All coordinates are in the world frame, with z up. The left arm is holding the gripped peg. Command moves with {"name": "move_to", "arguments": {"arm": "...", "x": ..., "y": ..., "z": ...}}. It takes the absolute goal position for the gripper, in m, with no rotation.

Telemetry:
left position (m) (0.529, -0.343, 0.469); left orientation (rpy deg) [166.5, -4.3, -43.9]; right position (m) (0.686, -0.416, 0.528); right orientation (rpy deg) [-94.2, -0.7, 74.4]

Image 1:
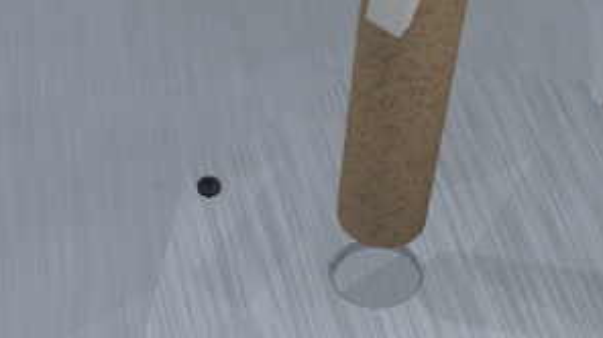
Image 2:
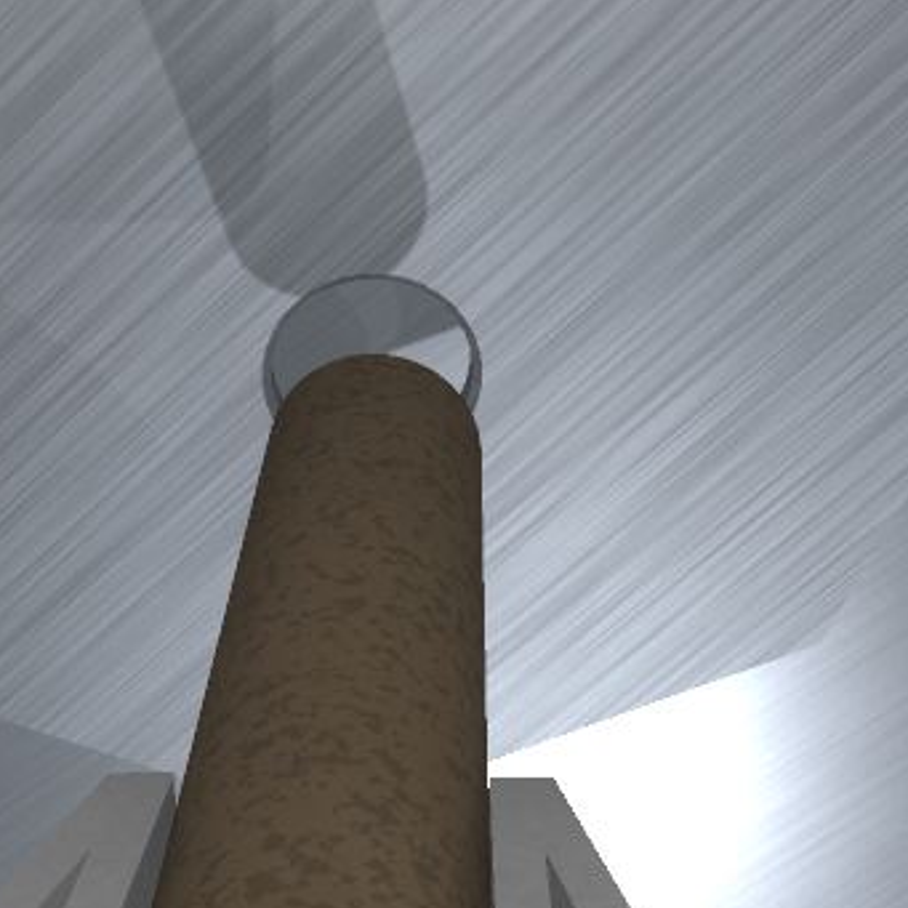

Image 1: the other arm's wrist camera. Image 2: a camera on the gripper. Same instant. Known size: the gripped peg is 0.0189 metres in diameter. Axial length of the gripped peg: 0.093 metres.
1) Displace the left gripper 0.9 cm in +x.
{"name": "move_to", "arguments": {"arm": "left", "x": 0.538, "y": -0.343, "z": 0.469}}

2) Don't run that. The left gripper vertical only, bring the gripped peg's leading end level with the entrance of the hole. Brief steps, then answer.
Now at (0.529, -0.343, 0.469)
Move by (0.000, 0.000, -0.019)
x: 0.529 + 0.000 = 0.529
y: -0.343 + 0.000 = -0.343
z: 0.469 - 0.019 = 0.450
Answer: {"name": "move_to", "arguments": {"arm": "left", "x": 0.529, "y": -0.343, "z": 0.450}}
